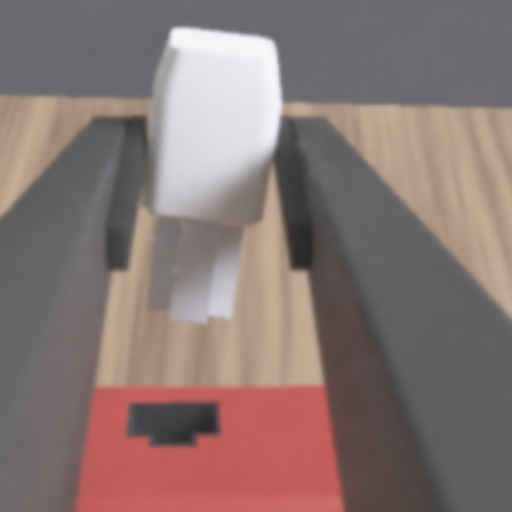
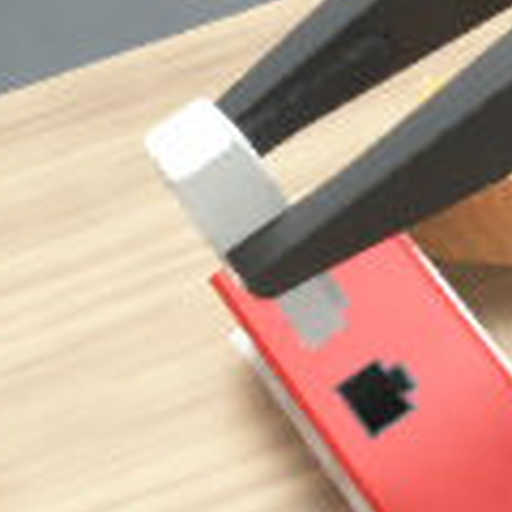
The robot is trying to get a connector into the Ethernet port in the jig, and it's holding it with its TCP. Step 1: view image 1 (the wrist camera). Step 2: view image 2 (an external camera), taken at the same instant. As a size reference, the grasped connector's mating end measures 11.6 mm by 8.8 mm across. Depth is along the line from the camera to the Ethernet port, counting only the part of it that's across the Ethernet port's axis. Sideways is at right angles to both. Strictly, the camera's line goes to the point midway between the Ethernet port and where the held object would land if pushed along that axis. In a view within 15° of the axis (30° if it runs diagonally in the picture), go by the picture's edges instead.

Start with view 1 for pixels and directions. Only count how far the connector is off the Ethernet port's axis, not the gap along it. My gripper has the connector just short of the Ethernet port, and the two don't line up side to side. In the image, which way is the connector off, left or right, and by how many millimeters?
Right, 2 mm
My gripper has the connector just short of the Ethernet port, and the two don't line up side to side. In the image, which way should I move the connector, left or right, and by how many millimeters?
Left, 2 mm
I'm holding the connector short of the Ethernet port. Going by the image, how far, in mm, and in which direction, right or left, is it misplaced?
2 mm, right
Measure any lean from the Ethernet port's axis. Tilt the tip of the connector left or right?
Right
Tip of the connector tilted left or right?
Left
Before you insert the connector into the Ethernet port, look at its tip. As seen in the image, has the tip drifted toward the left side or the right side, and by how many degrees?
The left side, 7 degrees
